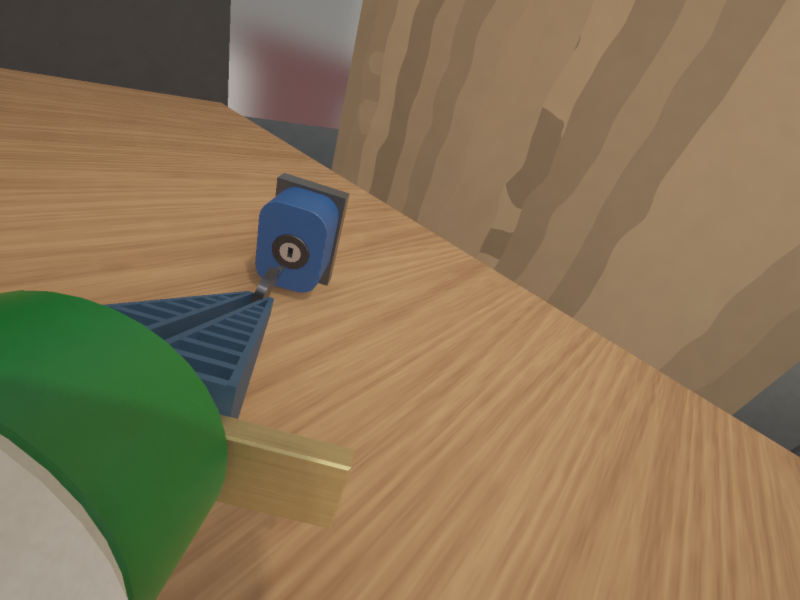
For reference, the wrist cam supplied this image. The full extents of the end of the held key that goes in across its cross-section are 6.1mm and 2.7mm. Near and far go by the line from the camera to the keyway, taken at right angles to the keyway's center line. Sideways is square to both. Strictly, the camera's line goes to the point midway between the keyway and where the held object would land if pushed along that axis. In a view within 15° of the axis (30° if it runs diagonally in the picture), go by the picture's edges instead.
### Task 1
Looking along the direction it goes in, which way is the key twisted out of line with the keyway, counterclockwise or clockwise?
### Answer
It's twisted 12° clockwise out of line.

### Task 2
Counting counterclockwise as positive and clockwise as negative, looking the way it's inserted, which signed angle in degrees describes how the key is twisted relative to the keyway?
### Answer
-12°

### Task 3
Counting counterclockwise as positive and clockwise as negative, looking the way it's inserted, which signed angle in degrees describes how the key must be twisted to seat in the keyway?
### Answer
12°

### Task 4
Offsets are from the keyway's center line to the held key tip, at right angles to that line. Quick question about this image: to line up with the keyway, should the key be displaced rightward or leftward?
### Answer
It should be displaced leftward.

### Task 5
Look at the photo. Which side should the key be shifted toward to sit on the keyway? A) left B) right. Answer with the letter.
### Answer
A

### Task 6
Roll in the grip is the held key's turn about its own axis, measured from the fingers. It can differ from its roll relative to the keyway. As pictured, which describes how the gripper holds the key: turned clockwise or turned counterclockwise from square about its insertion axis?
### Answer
It's held turned clockwise from square.

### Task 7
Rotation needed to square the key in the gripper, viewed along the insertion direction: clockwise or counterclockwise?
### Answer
Counterclockwise

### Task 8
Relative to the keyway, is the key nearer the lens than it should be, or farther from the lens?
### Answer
Nearer

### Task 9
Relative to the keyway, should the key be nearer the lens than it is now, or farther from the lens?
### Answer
Farther

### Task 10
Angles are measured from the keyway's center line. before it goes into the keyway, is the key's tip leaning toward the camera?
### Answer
no

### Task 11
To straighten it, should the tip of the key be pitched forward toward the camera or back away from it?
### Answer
The tip should be pitched forward toward the camera.
